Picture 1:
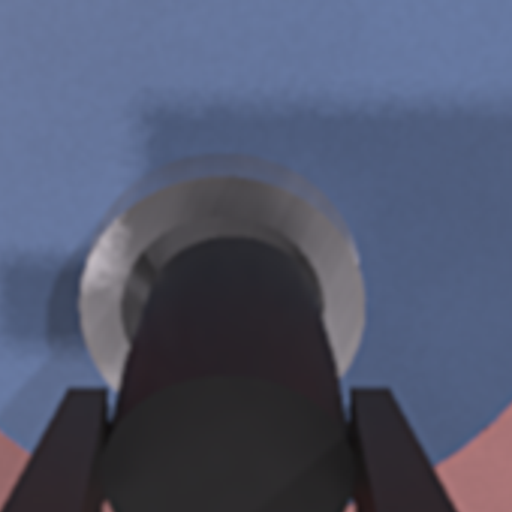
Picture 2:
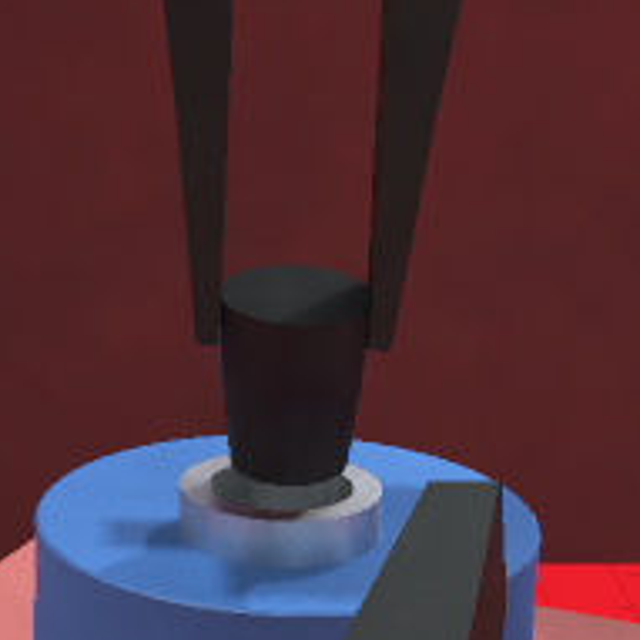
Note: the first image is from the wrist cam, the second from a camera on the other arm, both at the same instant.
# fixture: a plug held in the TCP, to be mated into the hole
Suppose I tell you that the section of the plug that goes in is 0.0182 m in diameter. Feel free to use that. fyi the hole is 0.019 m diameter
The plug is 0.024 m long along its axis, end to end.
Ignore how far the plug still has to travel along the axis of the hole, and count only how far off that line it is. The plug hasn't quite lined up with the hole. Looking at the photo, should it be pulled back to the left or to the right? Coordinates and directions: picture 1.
It should be pulled back to the left.
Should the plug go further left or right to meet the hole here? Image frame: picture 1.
left
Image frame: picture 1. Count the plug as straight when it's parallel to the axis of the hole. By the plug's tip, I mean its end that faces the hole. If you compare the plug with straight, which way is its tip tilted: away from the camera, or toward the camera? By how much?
Toward the camera, 8 degrees
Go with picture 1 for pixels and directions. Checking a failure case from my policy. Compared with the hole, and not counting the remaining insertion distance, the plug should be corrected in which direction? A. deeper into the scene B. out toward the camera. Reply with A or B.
A
